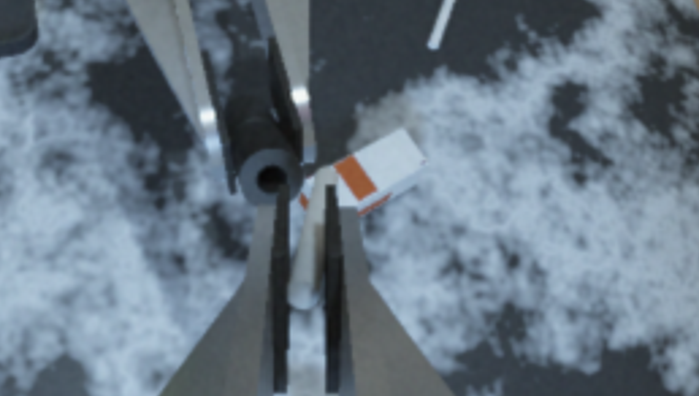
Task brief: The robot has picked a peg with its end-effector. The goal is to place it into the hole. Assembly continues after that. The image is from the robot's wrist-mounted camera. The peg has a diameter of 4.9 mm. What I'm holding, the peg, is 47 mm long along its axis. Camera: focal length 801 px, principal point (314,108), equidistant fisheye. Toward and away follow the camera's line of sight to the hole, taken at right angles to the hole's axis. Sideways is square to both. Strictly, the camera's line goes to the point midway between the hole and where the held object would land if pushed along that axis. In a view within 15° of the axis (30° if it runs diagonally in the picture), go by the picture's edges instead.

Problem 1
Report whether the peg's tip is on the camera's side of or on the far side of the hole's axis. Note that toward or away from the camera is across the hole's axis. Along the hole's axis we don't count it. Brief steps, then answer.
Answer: Tip at (326,178), hole at (271,179)
Gap along the axis ≈ 0.9 mm
Pushed straight in, it lands at (325,177)
Its miss has a component of 22.6 px away from the camera
Scale that way ≈ 4.52 px/mm
Offset = 22.6 / 4.52 = 5.0 mm
Answer: Far side
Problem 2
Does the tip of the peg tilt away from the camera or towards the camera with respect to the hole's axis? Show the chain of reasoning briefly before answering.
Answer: Tip at (326,178)
30 mm back along its center line: (313,243)
If it were straight, that would be at (365,242)
The difference has a component of 19.7 px towards the camera
At about 5.16 px/mm, that's 19.7 / 5.16 = 3.8 mm
Its tail end leans asin(3.8 / 30) = 7° that way, so its tip points away from the camera
Answer: Away
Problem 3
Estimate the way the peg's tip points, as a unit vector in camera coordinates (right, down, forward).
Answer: [0.09, -0.28, 0.96]
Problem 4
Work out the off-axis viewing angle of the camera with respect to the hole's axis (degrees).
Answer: 23°
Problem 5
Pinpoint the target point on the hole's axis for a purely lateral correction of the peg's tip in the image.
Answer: (272,181)
